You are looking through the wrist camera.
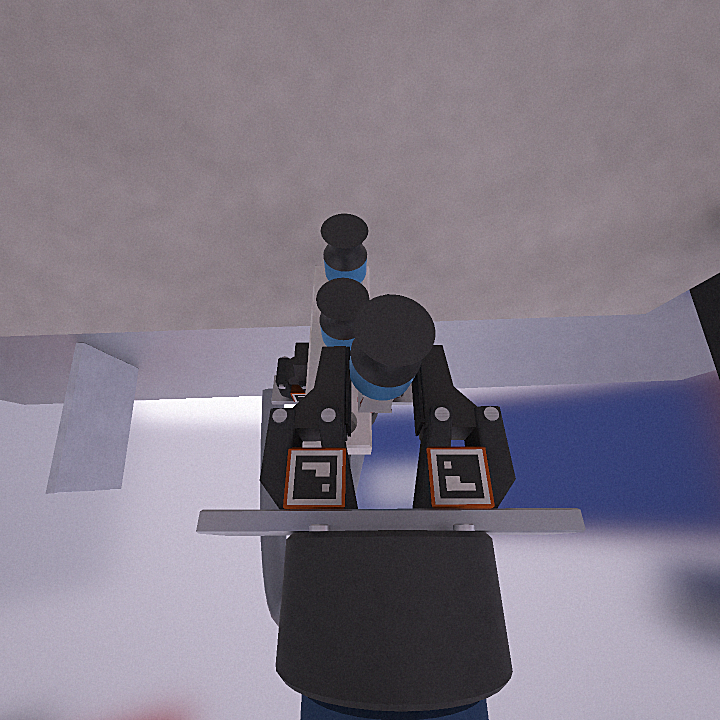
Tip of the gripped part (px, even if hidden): (370, 400)
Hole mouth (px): (343, 422)
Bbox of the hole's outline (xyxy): [330, 409, 357, 435]
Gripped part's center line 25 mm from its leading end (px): (377, 380)
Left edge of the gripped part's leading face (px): (358, 400)
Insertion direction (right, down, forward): [-0.02, 0.43, 0.90]
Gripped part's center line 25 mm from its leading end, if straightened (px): (373, 377)
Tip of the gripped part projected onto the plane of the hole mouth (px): (368, 418)

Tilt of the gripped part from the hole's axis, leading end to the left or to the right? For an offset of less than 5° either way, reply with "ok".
ok

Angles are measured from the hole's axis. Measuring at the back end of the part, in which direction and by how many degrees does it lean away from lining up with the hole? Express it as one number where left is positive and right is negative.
-4°

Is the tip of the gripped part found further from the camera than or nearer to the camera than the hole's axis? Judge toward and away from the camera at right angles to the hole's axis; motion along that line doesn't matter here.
Further

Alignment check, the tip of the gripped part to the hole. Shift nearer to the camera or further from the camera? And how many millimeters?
2.1 mm nearer

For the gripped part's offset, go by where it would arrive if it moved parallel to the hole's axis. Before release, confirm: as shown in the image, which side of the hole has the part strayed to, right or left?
Right

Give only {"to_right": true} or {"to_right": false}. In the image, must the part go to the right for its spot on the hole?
{"to_right": false}

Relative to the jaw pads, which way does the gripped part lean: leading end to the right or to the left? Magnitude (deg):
6° left

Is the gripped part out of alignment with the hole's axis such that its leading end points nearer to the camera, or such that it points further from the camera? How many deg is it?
2° further

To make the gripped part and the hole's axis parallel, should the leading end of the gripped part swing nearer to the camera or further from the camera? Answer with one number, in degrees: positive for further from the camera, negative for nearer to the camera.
-2
